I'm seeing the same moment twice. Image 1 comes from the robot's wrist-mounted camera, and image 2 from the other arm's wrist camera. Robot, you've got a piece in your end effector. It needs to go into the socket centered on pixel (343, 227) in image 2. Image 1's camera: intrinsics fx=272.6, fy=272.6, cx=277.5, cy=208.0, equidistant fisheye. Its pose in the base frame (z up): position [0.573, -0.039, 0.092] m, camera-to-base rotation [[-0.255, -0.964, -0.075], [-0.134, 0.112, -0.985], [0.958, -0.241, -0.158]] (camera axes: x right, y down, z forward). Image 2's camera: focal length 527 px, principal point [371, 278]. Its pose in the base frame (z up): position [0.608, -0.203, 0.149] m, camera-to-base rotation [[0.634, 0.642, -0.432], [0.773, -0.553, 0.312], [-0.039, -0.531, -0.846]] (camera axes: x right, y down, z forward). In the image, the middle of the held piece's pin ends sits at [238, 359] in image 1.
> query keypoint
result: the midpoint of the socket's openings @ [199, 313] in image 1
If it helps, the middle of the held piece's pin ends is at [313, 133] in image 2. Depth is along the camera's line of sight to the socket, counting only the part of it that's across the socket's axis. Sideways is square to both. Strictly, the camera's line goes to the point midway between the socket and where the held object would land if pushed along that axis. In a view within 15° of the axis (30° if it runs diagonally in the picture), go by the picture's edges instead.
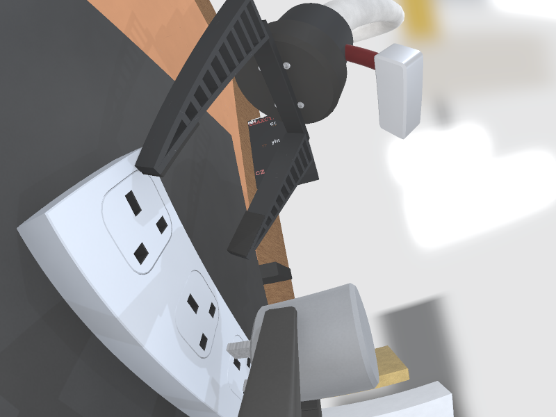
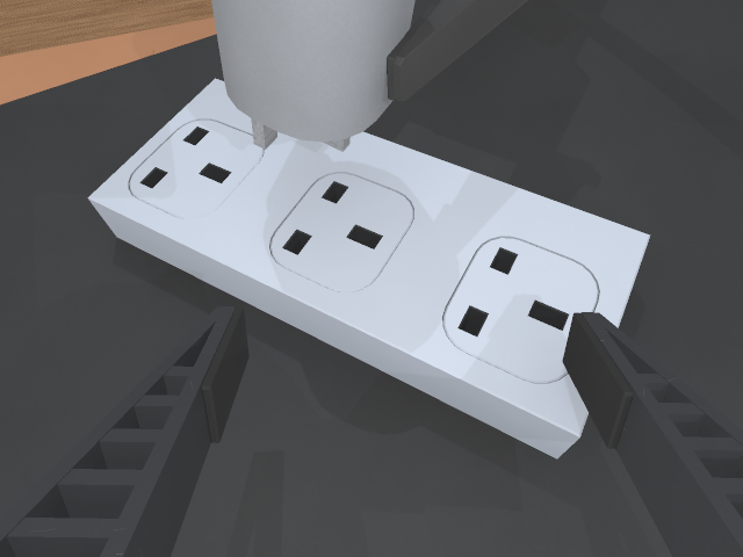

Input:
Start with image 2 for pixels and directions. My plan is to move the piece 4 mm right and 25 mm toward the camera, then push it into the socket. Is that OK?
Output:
Not yet. Swing the piece's tail end 8 deg left and 3 deg away from the camera, pivoting on its tip. Then make that move, and push it straight in.
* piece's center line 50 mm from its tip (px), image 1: [340, 341]
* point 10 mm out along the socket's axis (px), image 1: [217, 311]
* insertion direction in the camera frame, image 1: [-0.96, 0.24, 0.16]
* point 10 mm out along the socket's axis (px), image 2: [340, 206]
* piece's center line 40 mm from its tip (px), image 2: [315, 7]
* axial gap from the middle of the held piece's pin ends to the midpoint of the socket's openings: 16 mm
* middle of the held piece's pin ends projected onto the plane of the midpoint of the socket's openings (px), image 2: [319, 170]
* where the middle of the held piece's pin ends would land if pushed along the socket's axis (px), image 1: [209, 360]

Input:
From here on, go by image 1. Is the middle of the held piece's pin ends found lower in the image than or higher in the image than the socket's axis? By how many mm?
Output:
lower, 25 mm

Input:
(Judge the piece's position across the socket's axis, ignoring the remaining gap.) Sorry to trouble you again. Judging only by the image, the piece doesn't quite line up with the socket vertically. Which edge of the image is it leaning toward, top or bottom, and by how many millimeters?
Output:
Bottom, 25 mm
